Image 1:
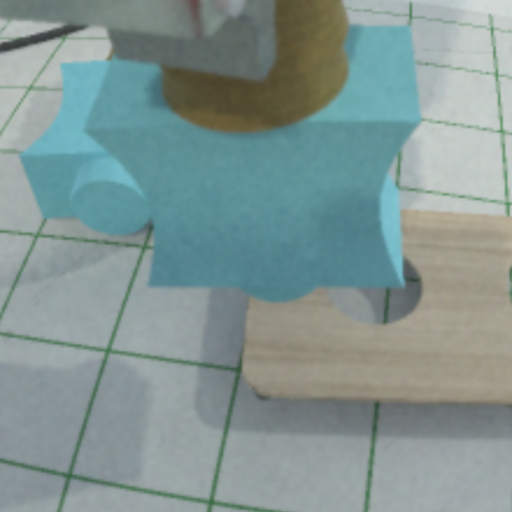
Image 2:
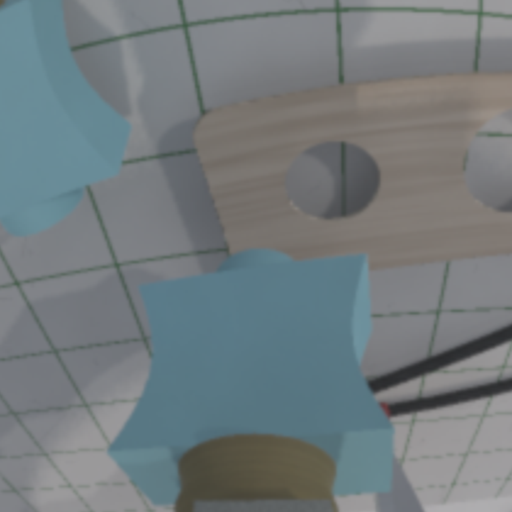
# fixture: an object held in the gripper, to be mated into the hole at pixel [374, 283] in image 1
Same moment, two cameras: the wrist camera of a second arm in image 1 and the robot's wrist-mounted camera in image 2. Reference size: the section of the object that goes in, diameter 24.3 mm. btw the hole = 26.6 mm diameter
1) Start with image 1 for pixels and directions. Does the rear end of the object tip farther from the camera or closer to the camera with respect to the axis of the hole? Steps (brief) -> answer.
If it were straight, the object would be seen about 38° from end-on
It's seen about 37° from end-on
Its rear end leans 38 - 37 = 1° closer to the camera, so its leading end points farther from the camera
So: closer
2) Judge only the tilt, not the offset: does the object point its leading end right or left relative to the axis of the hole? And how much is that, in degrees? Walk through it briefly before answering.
Leading end at (280, 260)
50 mm back along its center line: (257, 91)
If it were straight, that would be at (277, 86)
The difference has a component of 19.5 px left
At about 5.65 px/mm, that's 19.5 / 5.65 = 3.5 mm
Its rear end leans asin(3.5 / 50) = 4° that way, so its leading end points right
So: 4° right
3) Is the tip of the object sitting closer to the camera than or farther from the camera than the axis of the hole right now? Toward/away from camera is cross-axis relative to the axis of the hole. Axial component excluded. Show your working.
Image 1: leading end at (280, 260), hole at (374, 283)
Image 2: leading end at (259, 281), hole at (333, 183)
Let g be the gap along the axis, d the offset away from image 1's camera, and s the offset to the right in image 1
s ≈ -23.7 mm
In image 1 it looks 1.7 mm out along the axis: 0.6 g + 0.79 d + 0.09 s = 1.7
In image 2 it looks 19.1 mm out along the axis: 0.54 g - 0.83 d + 0.15 s = 19.1
Solving: g = 22.8 mm, d = -12.5 mm
So: closer
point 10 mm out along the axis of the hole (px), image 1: (377, 260)
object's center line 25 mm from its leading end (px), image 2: (259, 357)
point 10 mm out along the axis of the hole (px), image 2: (339, 202)
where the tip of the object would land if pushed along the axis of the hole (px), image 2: (255, 231)
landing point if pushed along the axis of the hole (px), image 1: (281, 315)
